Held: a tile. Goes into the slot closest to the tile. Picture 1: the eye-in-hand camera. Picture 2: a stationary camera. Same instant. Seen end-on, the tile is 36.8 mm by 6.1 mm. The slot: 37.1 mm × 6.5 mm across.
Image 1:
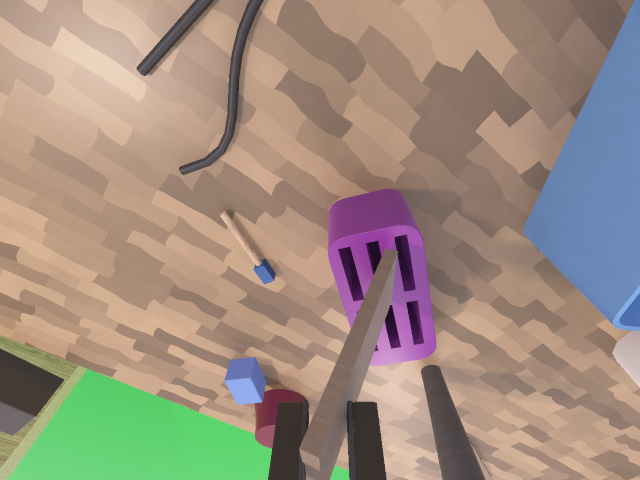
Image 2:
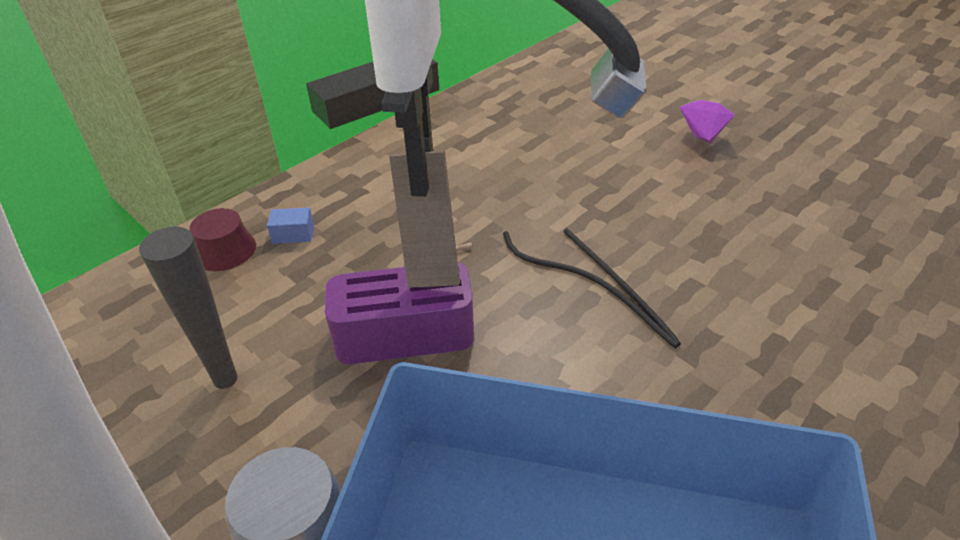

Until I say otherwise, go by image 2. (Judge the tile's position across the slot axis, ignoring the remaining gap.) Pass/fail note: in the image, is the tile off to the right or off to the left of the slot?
Off to the left
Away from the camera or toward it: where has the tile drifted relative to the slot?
Toward it
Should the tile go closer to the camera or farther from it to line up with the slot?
Farther
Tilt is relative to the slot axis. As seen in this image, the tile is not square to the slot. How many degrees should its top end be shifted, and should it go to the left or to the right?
2 degrees, to the right
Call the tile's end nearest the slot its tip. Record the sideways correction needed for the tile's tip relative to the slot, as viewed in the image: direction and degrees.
Left, 2°
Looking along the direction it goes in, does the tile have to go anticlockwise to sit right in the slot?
Yes
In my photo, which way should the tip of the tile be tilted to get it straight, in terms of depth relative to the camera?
Away from the camera
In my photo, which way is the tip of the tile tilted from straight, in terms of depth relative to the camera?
Toward the camera
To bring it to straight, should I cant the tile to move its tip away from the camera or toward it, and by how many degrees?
Tip away from the camera, 24°
